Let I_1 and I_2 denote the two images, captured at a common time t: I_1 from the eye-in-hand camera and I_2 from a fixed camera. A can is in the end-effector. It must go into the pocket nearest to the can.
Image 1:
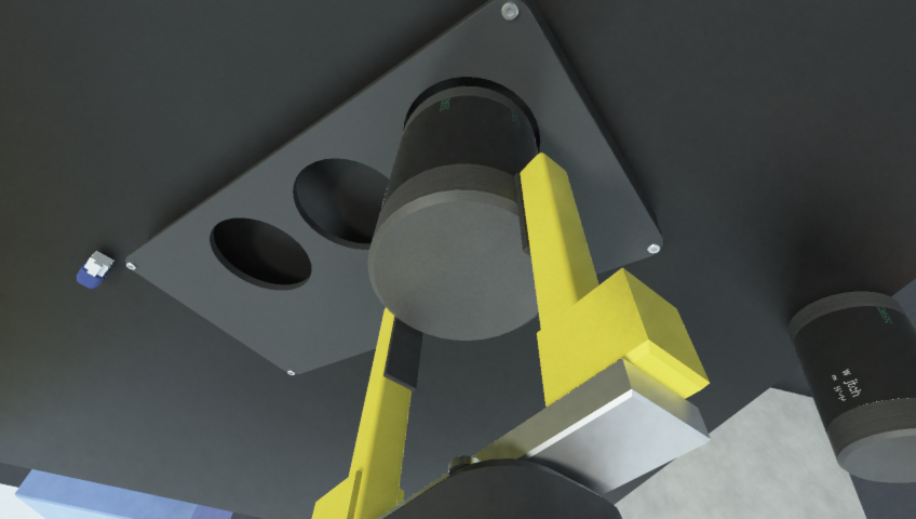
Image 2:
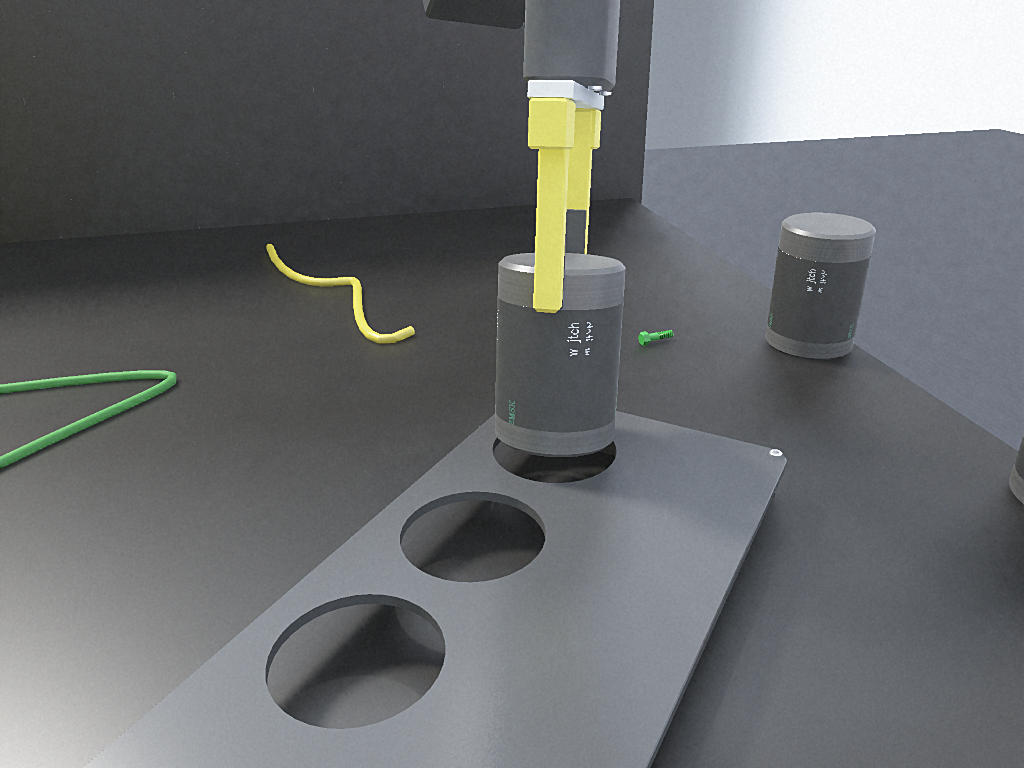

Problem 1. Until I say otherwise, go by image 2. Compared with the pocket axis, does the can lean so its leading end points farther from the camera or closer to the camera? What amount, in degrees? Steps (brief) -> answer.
If it were straight, the can would be seen about 59° from end-on
It's seen about 70° from end-on
Its rear end leans 70 - 59 = 11° farther from the camera, so its leading end points closer to the camera
Answer: Closer, 11 degrees
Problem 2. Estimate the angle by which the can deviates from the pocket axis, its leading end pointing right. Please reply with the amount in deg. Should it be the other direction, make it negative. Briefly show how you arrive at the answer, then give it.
Leading end at [554, 436]
50 mm back along its center line: [559, 328]
If it were straight, that would be at [555, 334]
The difference has a component of 3.3 px right
At about 2.34 px/mm, that's 3.3 / 2.34 = 1.4 mm
Its rear end leans asin(1.4 / 50) = 2° that way, so its leading end points left
Answer: -2
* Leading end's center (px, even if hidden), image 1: [468, 151]
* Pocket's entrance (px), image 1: [470, 142]
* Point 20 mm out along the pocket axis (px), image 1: [464, 171]
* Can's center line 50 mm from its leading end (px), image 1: [465, 219]
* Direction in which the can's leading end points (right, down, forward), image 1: [0.03, -0.61, 0.80]
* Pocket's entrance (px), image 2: [554, 448]
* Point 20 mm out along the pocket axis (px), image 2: [554, 409]
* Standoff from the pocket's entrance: 6.3 mm
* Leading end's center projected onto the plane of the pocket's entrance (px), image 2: [553, 448]
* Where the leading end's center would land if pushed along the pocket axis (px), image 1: [470, 142]
